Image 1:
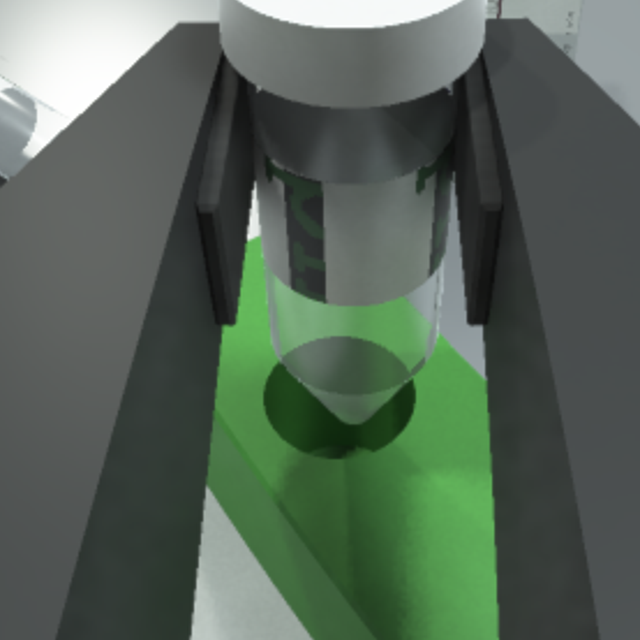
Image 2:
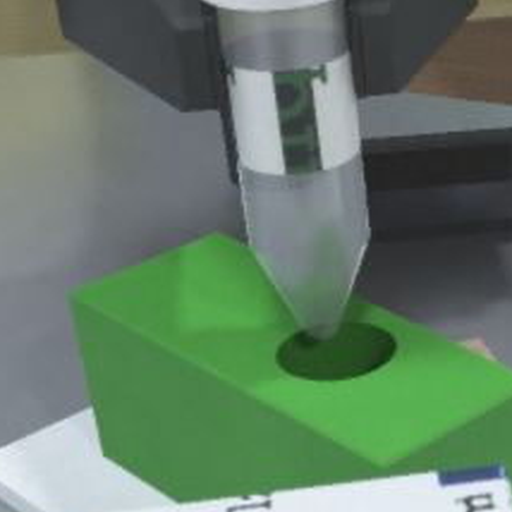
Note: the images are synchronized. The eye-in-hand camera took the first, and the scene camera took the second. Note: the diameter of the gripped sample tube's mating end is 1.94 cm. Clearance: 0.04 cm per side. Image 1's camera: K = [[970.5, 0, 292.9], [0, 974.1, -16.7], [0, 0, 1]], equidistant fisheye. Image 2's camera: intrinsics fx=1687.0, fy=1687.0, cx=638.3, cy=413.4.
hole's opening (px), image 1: (339, 395)
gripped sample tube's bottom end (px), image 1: (353, 408)
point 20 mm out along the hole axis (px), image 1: (337, 300)
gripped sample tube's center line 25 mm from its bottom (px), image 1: (354, 285)
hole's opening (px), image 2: (336, 350)
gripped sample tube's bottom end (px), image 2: (321, 331)
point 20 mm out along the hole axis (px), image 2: (323, 243)
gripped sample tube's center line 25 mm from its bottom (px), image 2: (304, 196)
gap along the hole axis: 0.20 cm
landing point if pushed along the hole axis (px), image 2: (323, 342)
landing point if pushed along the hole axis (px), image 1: (353, 417)
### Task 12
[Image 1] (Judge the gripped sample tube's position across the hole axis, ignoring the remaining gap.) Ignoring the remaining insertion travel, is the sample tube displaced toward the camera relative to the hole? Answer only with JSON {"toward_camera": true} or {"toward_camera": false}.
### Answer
{"toward_camera": true}
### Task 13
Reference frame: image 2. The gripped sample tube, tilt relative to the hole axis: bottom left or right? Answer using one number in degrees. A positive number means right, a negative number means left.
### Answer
0
